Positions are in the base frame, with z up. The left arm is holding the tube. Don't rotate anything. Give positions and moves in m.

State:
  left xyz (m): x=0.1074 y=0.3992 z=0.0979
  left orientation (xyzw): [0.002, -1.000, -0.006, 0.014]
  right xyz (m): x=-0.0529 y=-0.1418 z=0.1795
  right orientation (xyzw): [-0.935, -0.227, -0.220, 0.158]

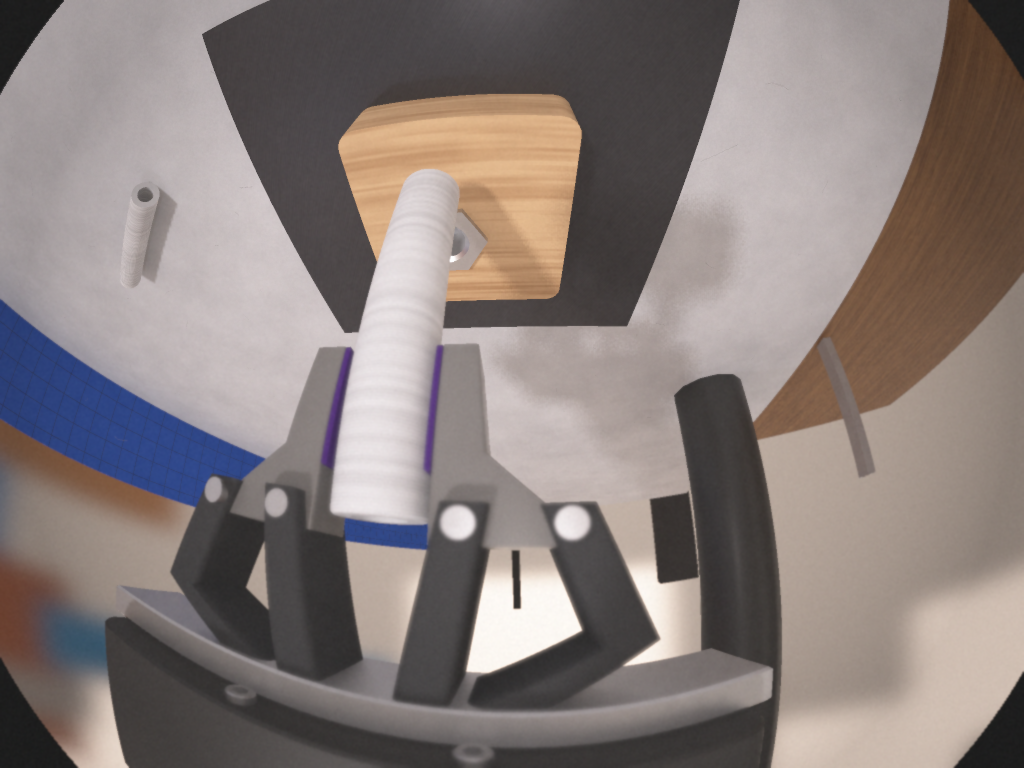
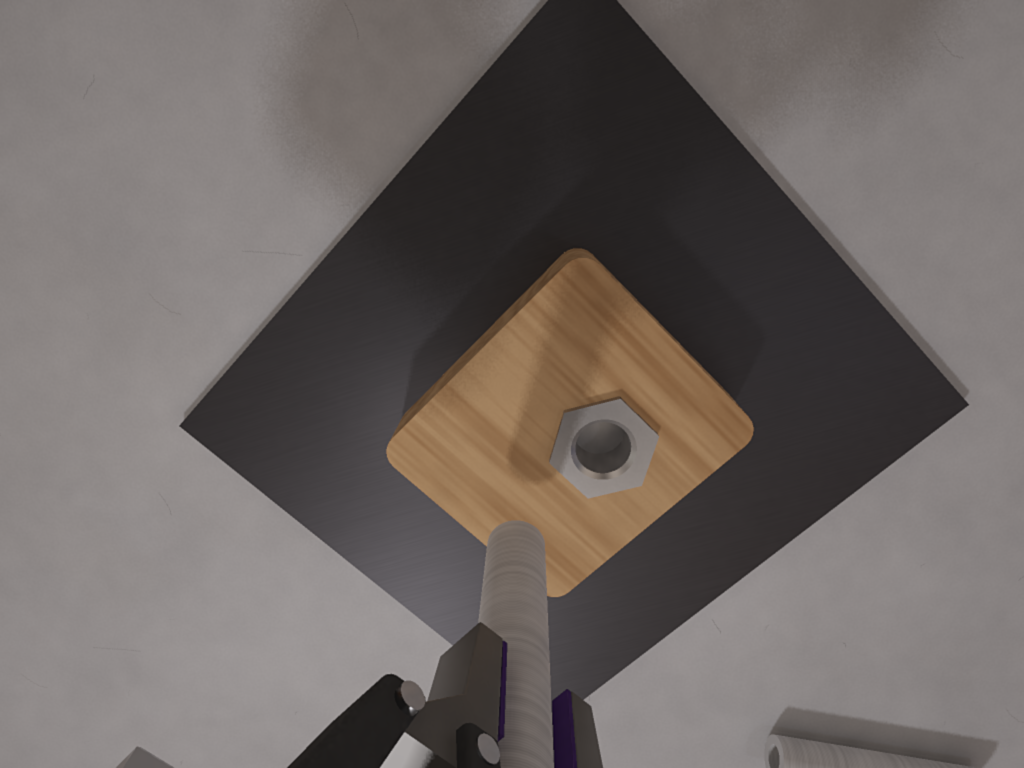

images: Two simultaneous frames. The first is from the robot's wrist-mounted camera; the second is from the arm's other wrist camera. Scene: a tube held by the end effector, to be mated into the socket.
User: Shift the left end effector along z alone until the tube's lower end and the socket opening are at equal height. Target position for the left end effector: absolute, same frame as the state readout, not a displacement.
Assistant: x=0.1074 y=0.3992 z=0.0814
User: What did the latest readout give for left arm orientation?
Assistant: [0.002, -1.000, -0.006, 0.014]
